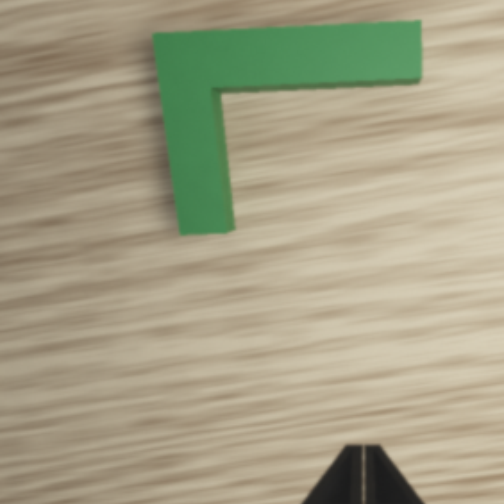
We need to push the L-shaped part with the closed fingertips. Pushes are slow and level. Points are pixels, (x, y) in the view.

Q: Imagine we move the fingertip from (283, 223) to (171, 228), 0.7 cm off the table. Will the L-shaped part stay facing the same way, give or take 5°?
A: No.
